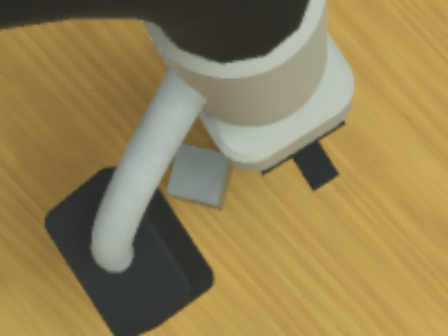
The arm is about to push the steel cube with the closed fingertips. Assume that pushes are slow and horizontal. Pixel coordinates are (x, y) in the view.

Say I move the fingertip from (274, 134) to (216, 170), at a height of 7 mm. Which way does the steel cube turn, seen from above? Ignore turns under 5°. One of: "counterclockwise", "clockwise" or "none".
none
